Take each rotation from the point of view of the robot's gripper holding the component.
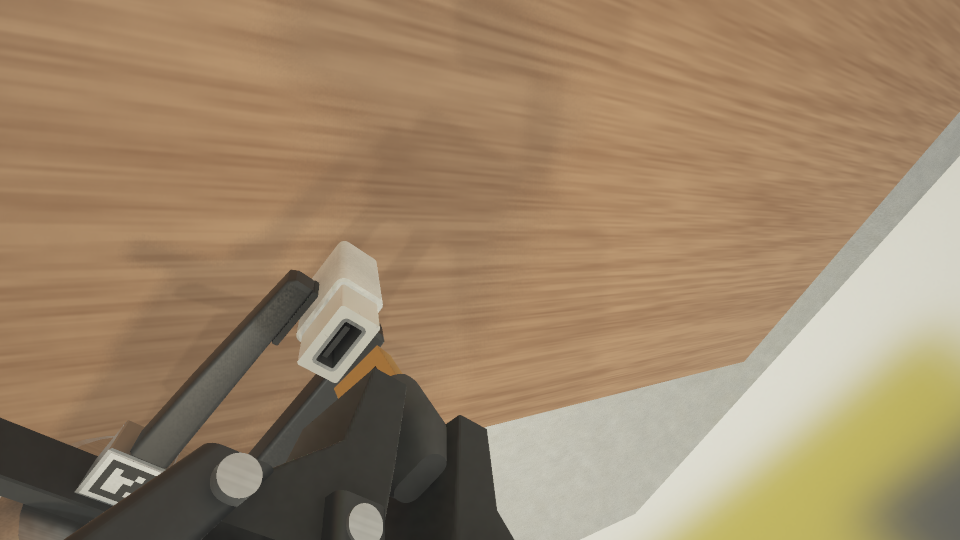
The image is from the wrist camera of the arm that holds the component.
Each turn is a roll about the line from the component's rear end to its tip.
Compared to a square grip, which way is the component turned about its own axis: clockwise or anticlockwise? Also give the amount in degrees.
11 deg clockwise
